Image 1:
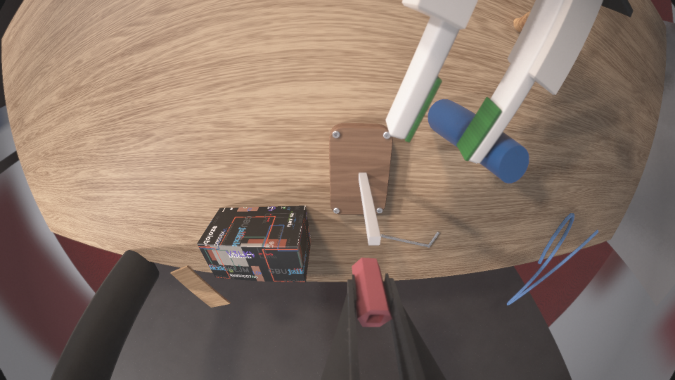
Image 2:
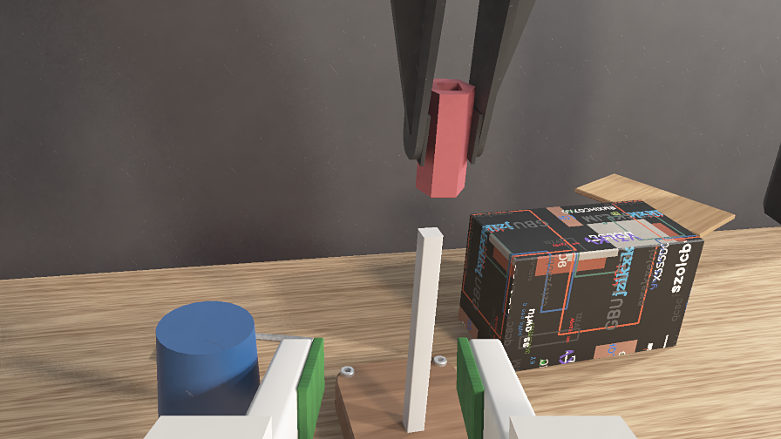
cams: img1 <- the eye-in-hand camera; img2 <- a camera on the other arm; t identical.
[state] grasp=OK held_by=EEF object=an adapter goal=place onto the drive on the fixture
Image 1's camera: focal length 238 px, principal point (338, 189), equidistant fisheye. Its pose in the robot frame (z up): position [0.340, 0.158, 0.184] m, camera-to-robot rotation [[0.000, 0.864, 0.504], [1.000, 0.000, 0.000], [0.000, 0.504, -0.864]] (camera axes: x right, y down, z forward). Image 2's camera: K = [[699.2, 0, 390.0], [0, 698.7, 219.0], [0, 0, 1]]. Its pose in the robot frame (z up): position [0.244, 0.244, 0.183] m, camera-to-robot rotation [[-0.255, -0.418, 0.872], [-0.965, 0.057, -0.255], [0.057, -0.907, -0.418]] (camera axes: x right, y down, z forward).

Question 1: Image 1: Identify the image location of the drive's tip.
(374, 240)
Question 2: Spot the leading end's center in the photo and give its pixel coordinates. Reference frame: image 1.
(366, 267)
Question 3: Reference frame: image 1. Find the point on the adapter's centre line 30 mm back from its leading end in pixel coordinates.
(374, 313)
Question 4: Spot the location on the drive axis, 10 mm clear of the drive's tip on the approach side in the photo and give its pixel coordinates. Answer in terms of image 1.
(376, 254)
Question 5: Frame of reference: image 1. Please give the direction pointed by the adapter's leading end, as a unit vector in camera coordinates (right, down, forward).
[-0.03, -0.43, 0.90]
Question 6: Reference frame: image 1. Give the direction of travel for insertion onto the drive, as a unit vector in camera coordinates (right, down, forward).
[0.00, -0.50, 0.86]
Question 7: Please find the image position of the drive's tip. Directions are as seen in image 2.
(430, 232)
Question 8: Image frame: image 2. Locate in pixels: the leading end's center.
(439, 188)
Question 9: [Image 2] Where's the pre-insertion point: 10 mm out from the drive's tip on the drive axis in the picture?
(433, 202)
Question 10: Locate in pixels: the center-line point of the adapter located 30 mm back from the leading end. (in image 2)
(448, 97)
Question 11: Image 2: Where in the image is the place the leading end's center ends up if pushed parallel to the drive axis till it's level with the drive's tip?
(436, 219)
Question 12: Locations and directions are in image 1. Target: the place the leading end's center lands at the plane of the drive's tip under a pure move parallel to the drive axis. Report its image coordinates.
(364, 252)
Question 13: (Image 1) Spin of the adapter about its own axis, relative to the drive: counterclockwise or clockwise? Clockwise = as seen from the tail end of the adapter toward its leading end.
Clockwise
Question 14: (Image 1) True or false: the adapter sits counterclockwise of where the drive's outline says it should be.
False.
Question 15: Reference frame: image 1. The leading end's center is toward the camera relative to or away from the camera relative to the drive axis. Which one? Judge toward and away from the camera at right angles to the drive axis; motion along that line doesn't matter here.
Away
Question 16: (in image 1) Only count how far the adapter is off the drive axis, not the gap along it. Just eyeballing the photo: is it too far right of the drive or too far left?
It's too far left.
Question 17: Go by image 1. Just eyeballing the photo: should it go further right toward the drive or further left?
It should go further right.
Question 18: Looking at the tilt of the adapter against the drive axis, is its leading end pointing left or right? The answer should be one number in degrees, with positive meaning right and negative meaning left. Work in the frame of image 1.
-3
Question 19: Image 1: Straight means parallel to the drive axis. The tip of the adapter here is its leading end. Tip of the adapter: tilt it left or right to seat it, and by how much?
Right by 3°
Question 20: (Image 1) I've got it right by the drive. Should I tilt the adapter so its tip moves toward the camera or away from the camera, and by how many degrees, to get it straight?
Tip toward the camera, 4°
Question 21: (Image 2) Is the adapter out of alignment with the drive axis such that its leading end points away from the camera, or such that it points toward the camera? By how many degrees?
Away, 5°
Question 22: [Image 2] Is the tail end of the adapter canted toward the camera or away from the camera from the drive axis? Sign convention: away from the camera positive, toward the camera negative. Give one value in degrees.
-5
